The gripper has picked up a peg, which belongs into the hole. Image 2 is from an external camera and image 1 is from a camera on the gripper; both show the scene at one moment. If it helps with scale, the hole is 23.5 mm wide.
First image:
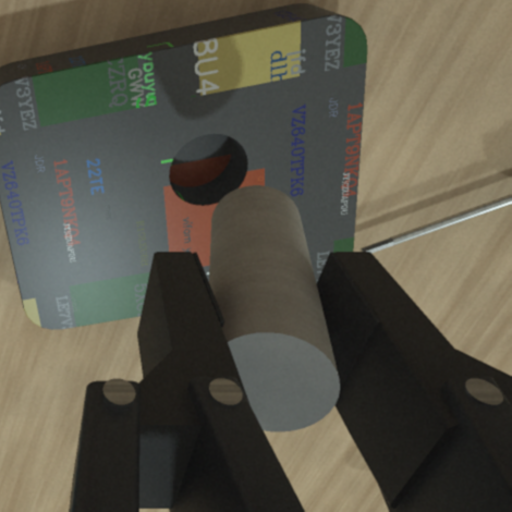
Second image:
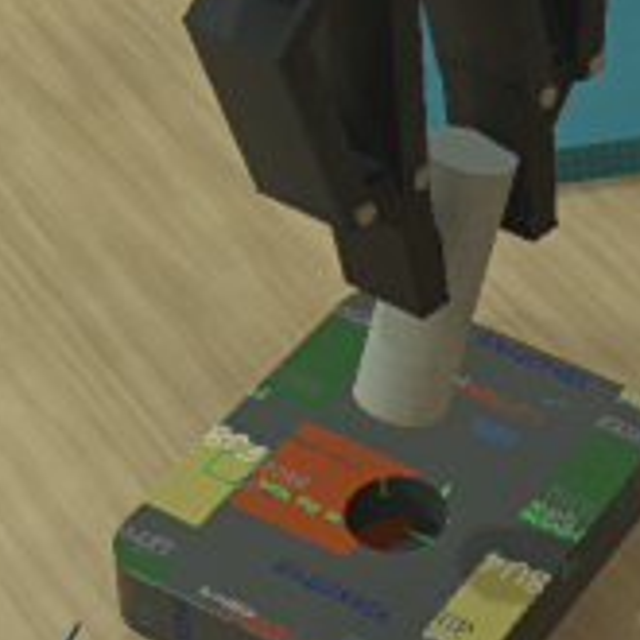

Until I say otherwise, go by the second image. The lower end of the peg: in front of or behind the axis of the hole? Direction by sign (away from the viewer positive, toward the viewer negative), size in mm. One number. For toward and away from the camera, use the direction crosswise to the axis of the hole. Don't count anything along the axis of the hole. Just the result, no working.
-1

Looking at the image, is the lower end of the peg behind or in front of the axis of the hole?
in front

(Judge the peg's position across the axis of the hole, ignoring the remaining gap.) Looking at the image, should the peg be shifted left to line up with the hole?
Yes

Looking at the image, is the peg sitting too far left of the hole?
No

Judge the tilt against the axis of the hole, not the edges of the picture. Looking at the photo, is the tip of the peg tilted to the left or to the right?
To the left.

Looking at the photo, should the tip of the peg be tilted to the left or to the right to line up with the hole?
To the right.

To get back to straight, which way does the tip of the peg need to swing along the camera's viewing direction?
Away from the camera

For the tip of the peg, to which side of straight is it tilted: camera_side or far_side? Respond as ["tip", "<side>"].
["tip", "camera_side"]

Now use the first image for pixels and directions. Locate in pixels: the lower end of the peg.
[254, 223]

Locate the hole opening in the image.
[208, 170]

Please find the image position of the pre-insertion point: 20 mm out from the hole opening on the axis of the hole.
[231, 199]

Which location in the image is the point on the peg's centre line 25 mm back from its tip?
[259, 273]

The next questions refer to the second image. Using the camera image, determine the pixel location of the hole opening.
[396, 513]

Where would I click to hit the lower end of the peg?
[400, 400]

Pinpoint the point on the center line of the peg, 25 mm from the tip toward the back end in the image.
[427, 300]

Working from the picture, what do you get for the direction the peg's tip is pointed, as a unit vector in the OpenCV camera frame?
[-0.28, 0.86, 0.42]

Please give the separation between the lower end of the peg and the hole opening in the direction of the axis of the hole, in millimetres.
36

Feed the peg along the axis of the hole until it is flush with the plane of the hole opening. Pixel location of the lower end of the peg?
[400, 516]

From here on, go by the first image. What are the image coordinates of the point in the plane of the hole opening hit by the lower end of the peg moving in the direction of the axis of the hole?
[209, 166]

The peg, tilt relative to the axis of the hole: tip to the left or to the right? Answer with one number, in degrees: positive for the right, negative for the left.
19

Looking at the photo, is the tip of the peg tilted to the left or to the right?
To the right.
